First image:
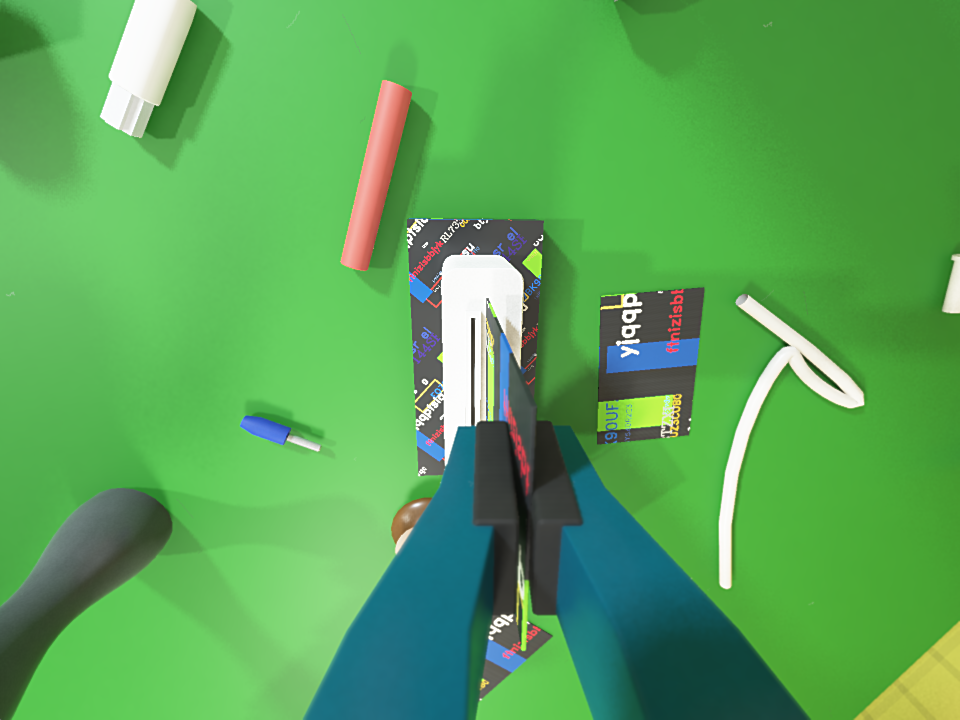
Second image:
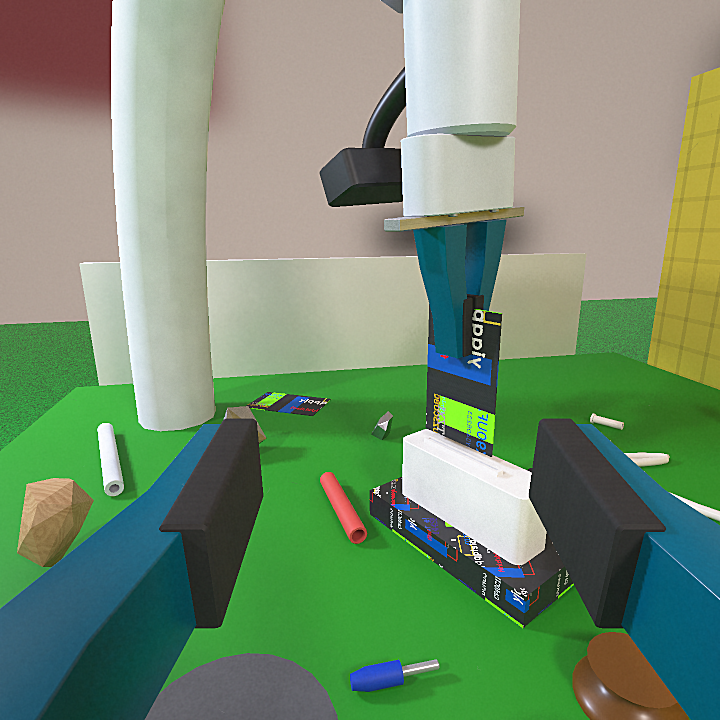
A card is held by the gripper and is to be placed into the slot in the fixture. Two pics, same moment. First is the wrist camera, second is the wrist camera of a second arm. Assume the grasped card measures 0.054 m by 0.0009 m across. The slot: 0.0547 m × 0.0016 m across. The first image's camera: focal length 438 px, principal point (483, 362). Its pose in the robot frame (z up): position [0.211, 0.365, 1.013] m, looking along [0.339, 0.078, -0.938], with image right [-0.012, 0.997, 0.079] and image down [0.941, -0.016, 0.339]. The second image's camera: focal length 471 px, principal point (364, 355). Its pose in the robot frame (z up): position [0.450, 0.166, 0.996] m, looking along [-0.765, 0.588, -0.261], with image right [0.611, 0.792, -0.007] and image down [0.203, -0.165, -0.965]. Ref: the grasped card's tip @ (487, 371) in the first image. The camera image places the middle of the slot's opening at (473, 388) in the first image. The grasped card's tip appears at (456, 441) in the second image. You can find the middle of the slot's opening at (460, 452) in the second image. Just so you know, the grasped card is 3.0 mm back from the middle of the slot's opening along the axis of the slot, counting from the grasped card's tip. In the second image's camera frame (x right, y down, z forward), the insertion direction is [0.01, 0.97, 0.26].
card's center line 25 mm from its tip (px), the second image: (458, 404)
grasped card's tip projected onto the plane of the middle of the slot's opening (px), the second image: (456, 446)
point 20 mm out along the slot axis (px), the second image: (462, 422)
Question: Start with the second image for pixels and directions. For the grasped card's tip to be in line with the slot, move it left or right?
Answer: right
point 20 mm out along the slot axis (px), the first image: (476, 412)
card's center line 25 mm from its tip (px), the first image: (494, 400)
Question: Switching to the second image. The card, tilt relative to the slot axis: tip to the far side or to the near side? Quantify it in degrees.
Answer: 0.0 degrees
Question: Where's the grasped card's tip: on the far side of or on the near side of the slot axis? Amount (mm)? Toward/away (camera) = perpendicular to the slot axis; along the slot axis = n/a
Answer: 8.9 mm to the far side
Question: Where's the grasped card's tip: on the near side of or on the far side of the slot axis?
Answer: far side
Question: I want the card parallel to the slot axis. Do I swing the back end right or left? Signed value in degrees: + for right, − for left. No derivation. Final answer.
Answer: 0.0
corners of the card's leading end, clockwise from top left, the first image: (486, 301), (488, 301), (488, 433), (485, 433)
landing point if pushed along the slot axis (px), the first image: (486, 368)
